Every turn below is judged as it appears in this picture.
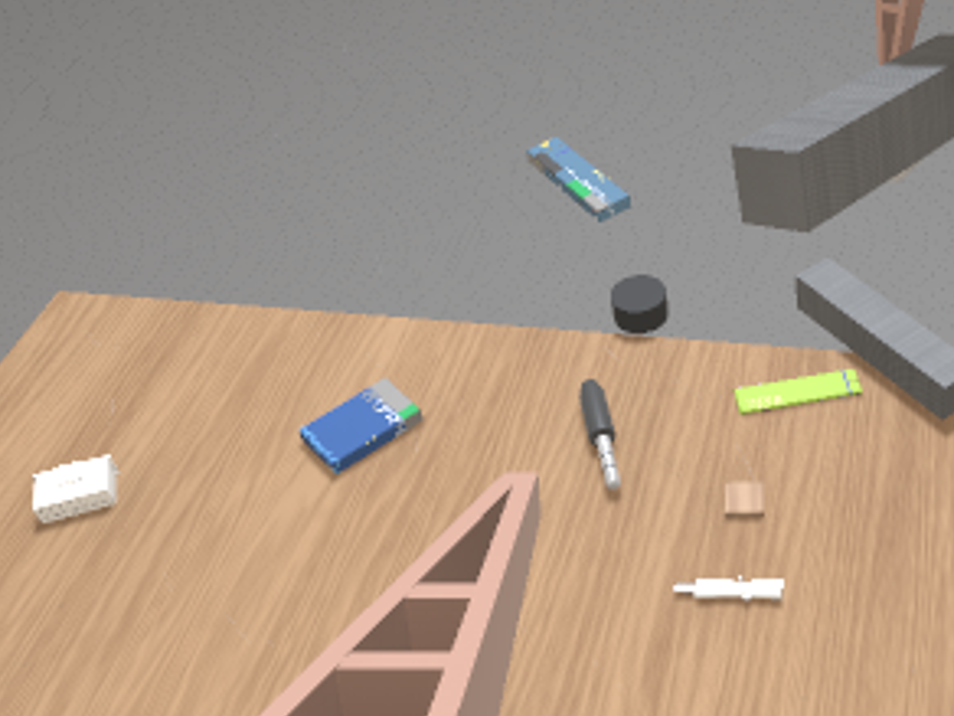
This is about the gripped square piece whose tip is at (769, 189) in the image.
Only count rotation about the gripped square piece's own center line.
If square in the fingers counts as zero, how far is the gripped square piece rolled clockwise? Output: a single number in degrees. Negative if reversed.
-9.7
